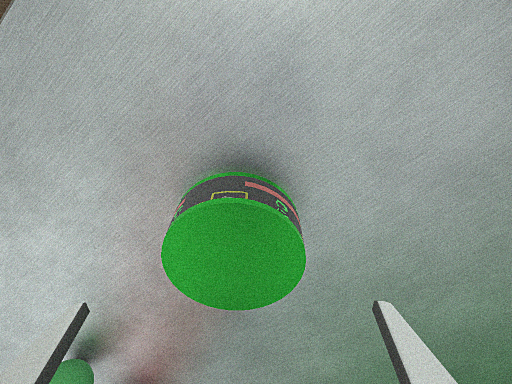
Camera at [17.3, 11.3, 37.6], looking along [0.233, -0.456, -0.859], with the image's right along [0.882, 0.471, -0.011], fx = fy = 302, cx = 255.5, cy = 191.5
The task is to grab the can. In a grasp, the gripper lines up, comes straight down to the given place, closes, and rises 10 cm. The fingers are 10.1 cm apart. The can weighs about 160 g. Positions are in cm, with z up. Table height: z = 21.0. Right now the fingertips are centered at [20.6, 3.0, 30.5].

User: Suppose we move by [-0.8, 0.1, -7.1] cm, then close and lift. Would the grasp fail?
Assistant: Yes.

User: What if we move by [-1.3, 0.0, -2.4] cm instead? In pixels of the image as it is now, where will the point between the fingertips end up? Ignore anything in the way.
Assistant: [205, 247]

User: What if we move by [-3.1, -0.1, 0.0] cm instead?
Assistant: [142, 276]
